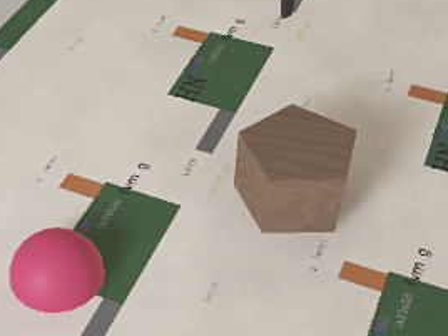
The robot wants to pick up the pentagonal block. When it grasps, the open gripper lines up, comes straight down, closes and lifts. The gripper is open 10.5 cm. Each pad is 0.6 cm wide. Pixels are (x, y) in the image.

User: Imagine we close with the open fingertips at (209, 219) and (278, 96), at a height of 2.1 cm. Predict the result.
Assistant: It slips out as the fingers close.
